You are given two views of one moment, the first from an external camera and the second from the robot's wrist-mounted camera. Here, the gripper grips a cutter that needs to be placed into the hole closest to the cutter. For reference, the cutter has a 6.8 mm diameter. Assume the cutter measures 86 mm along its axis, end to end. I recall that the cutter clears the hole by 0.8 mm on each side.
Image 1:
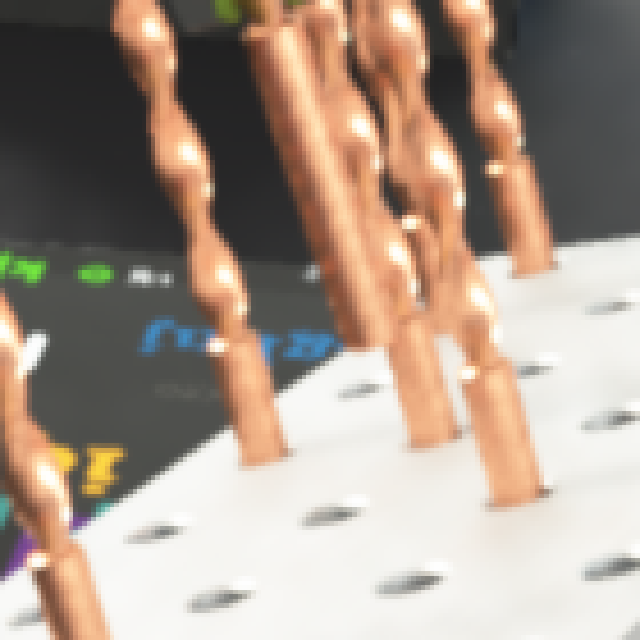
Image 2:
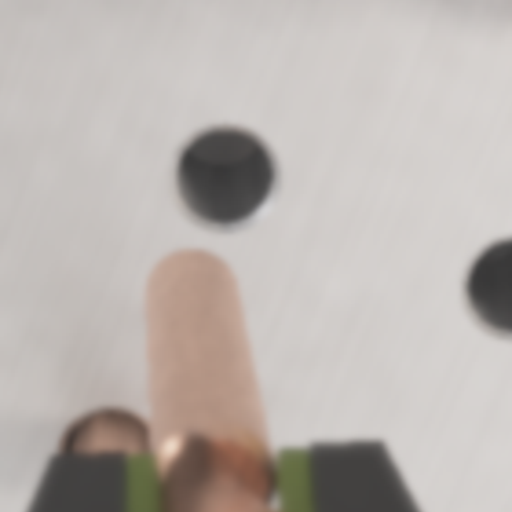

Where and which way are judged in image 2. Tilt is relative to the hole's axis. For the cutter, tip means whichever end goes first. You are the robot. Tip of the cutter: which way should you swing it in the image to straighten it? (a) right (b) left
a
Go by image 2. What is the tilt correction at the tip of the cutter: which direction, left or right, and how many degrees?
Right, 2°
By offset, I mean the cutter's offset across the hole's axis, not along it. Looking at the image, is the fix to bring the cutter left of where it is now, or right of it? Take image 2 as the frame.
The fix is to bring it right.
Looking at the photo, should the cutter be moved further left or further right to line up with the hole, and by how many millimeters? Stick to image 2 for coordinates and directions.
Further right, 2.9 mm
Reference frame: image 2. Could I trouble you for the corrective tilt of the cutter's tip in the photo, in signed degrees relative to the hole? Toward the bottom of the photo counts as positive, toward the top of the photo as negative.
-2°
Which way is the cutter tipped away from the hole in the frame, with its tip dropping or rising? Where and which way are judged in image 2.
dropping
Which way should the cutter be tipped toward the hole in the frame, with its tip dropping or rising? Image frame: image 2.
rising
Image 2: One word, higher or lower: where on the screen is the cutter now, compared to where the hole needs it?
lower
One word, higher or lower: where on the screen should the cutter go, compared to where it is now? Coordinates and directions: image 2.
higher
